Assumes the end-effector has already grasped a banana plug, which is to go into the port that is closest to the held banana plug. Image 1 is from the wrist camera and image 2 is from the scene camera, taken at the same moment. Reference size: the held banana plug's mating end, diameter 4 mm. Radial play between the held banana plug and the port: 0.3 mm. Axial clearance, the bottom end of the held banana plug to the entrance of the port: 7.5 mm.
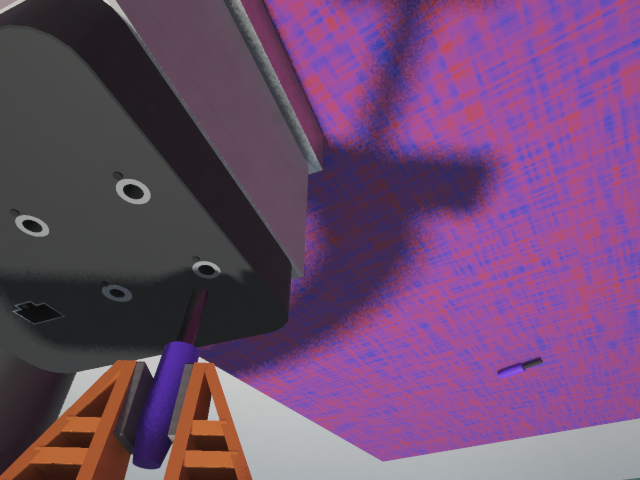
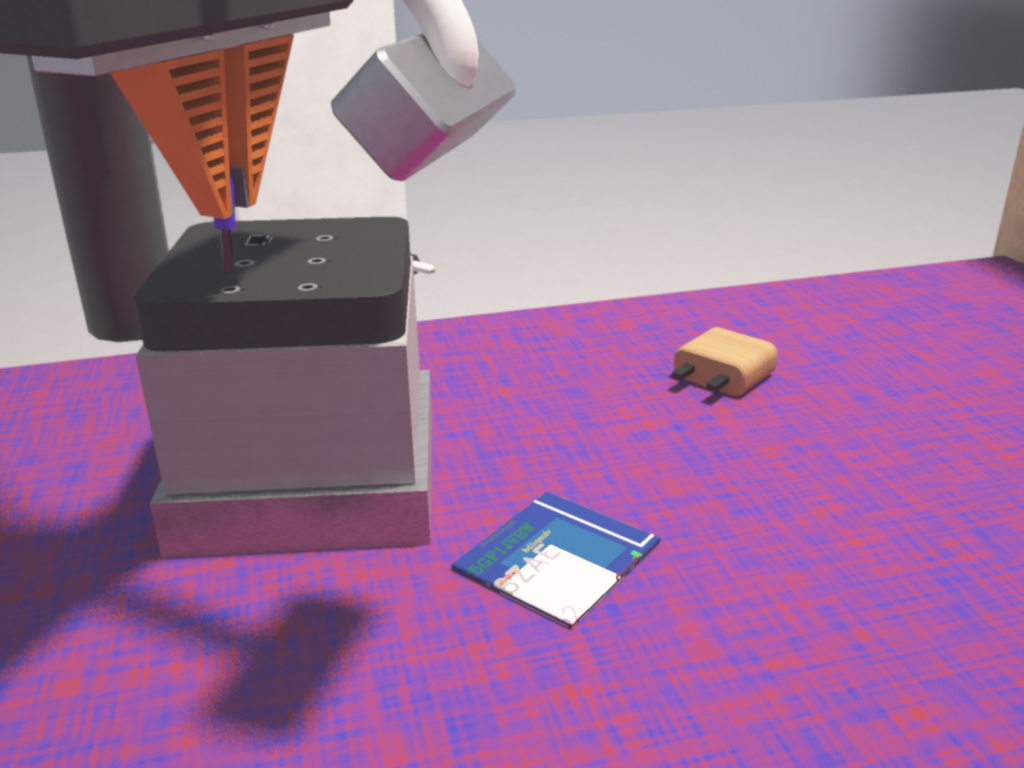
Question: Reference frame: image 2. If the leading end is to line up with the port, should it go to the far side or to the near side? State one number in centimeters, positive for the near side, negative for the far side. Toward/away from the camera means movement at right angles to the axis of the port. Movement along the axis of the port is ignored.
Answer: -0.1
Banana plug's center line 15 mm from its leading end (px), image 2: (225, 234)

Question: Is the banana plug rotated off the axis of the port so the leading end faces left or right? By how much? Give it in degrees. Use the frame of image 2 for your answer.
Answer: Left, 4 degrees

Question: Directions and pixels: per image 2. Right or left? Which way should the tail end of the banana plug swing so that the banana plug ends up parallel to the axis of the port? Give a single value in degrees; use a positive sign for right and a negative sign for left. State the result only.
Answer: -4
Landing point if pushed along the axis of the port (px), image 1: (206, 268)
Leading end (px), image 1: (201, 290)
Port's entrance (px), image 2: (230, 289)
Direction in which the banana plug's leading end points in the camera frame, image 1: [0.04, -0.69, 0.73]
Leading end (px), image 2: (228, 271)
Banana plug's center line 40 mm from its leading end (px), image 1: (150, 452)
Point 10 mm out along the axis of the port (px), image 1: (199, 300)
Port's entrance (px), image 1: (206, 269)
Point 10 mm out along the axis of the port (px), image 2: (226, 265)
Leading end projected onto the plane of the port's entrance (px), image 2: (231, 290)
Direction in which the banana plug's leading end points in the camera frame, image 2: [-0.06, 0.89, 0.44]

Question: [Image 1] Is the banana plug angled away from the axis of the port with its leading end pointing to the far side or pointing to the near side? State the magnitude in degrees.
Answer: Far side, 3 degrees

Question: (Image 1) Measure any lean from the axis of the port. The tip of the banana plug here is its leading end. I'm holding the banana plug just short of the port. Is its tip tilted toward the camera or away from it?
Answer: Away from the camera.
